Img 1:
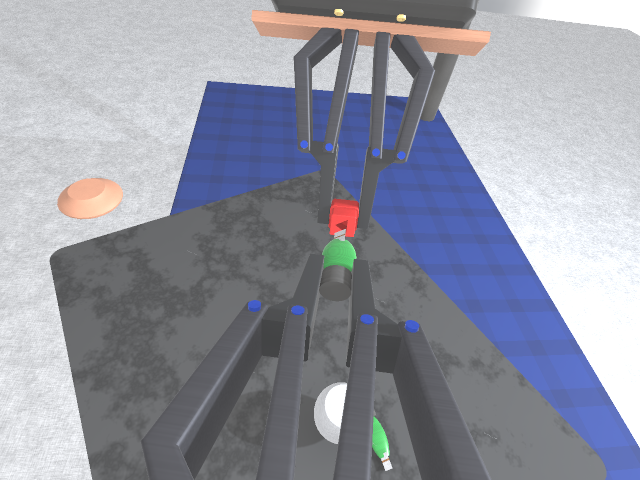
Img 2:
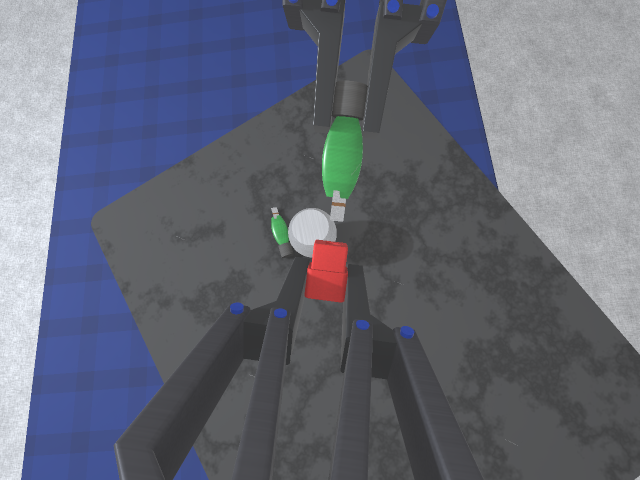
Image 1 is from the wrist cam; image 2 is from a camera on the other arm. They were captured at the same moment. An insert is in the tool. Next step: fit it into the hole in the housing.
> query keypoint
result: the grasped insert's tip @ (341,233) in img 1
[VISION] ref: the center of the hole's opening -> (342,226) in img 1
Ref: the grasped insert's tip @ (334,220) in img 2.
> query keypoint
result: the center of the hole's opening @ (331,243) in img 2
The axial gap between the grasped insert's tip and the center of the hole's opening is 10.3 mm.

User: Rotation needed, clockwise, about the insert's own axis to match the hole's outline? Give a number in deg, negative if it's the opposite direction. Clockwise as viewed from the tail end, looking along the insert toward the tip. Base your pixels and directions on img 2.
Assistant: 0
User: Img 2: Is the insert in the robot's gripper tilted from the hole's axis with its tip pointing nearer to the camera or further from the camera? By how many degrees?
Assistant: 0°
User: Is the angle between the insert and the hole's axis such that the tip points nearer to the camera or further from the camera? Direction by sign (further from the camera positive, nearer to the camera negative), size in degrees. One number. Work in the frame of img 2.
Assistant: 0
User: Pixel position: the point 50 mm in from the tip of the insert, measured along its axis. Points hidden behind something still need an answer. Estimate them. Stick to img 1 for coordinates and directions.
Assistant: (336,281)
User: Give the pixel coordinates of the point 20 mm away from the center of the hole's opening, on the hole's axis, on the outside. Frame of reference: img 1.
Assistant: (341,241)
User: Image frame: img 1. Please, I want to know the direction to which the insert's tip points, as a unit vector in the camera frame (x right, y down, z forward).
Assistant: [0.11, -0.44, 0.89]
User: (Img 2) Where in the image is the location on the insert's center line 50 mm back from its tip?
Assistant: (349,103)
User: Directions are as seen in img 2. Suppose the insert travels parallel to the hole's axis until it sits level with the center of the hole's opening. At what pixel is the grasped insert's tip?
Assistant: (331,243)
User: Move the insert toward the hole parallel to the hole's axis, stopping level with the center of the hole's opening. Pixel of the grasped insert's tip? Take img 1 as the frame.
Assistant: (342,226)
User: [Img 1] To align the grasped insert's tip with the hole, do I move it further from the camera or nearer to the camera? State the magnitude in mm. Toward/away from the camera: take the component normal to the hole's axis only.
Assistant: nearer, 0.1 mm
